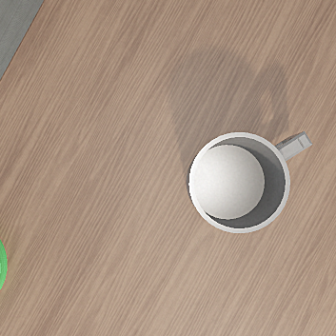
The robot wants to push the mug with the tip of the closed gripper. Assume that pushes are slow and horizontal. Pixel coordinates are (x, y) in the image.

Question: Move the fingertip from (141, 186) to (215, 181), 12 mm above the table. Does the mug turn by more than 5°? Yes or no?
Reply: No

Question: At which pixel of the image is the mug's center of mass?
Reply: (237, 178)

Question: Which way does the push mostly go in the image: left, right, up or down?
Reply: right
